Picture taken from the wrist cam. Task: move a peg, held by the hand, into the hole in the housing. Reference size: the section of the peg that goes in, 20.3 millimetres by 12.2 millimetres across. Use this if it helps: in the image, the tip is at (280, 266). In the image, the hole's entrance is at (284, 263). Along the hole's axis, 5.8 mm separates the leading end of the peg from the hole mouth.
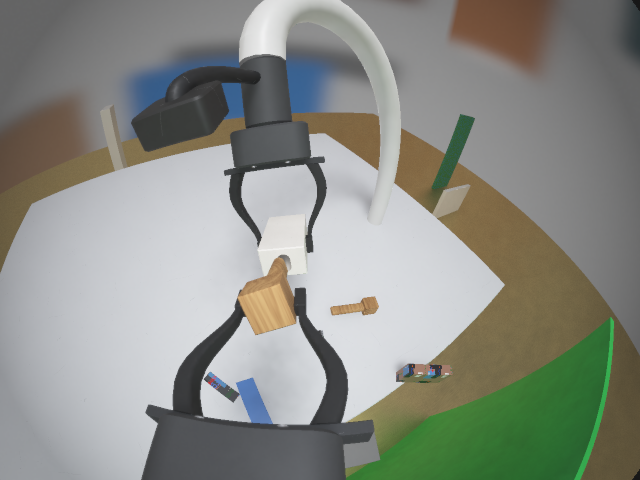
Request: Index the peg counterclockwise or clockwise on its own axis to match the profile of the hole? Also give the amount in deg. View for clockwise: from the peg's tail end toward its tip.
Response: 13 degrees clockwise

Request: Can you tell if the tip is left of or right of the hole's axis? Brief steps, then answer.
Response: Tip at (280, 266), hole at (284, 263)
Gap along the axis ≈ 5.8 mm
Pushed straight in, it lands at (281, 263)
Its miss has a component of 3.1 px left
Scale that way ≈ 0.98 px/mm
Offset = 3.1 / 0.98 = 3.2 mm
So: Left

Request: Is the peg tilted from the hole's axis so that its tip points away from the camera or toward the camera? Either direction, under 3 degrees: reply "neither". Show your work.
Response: If it were straight, the peg would be seen about 35° from end-on
It's seen about 17° from end-on
Its tail end leans 35 - 17 = 18° toward the camera, so its tip points away from the camera
So: Away

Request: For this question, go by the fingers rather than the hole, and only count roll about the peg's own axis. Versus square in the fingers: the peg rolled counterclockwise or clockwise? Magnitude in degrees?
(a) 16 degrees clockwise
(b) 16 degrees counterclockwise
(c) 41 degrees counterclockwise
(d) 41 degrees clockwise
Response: b
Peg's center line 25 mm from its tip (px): (278, 274)
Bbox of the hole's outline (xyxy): [276, 254, 291, 272]
